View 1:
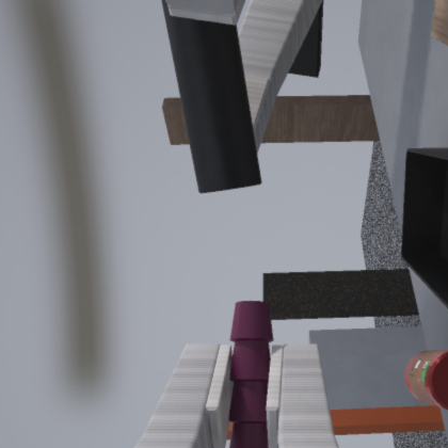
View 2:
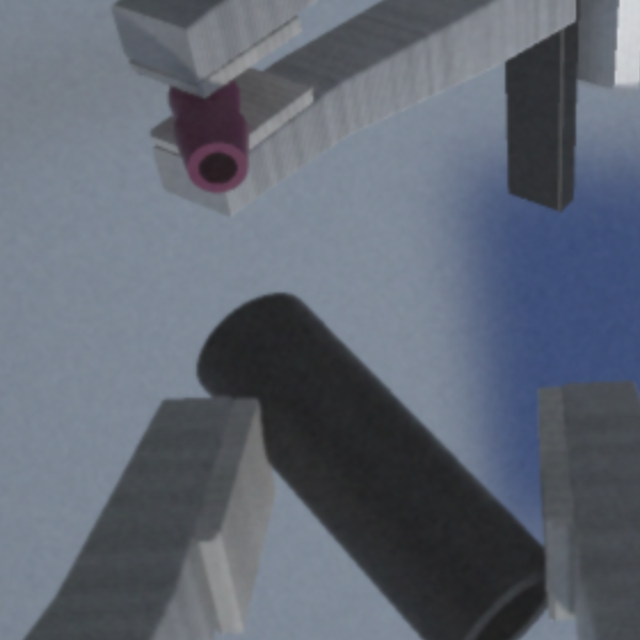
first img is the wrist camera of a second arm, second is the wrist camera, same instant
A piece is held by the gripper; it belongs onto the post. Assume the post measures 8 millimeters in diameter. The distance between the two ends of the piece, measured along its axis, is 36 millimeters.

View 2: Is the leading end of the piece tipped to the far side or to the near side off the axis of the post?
Near side

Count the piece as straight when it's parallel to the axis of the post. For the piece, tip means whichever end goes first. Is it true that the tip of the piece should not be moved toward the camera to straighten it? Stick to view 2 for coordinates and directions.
Yes

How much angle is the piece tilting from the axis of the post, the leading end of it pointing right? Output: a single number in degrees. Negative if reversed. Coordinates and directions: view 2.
-25

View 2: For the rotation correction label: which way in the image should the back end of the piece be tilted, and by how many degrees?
Left, 25°

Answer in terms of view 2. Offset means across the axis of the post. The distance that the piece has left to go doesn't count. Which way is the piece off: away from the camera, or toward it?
away

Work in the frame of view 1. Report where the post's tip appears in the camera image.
(252, 303)

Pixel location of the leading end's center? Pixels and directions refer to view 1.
(230, 188)

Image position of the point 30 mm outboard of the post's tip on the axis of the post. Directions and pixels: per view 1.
(254, 151)

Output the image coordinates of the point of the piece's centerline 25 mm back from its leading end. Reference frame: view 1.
(205, 46)

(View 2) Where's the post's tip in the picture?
(218, 168)

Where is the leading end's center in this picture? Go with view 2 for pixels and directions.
(252, 343)

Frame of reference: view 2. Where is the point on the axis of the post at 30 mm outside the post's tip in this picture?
(256, 363)

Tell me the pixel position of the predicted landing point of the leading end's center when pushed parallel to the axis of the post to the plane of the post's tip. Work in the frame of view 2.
(224, 203)

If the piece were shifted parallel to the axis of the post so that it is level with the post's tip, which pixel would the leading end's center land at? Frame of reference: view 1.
(228, 303)

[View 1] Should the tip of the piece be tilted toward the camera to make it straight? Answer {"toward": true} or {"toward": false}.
{"toward": true}

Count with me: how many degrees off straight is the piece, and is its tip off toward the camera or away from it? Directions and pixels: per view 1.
24 degrees, away from the camera.
